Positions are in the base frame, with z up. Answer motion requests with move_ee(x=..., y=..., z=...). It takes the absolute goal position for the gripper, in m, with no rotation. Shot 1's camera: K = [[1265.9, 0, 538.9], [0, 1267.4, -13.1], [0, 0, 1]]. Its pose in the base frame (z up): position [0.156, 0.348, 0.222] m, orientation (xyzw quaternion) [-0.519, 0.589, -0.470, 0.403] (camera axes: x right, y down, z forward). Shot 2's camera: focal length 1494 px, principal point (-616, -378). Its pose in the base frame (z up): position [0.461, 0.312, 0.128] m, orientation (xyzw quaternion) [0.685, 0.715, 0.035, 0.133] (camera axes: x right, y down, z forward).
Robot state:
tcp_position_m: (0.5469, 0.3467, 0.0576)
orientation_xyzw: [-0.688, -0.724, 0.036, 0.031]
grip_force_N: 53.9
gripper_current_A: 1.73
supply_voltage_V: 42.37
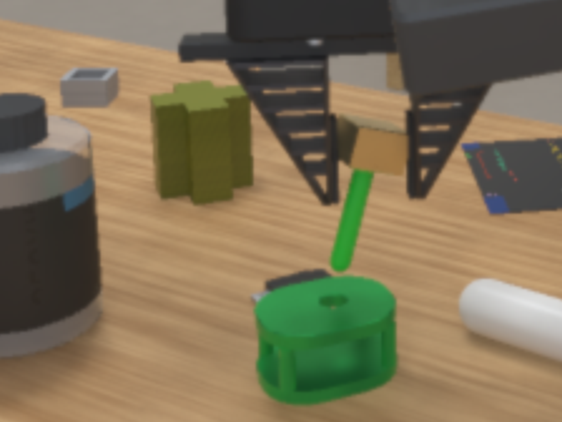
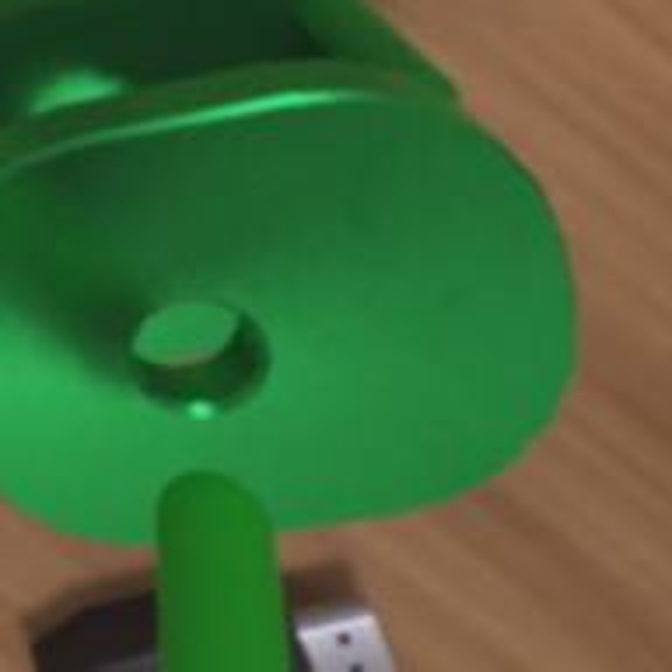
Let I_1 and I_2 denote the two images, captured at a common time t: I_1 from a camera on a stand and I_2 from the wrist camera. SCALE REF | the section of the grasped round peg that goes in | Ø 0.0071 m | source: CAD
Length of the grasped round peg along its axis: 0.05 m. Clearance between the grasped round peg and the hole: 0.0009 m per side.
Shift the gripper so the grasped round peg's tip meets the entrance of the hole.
move_ee(x=0.5430, y=0.3482, z=0.0496)
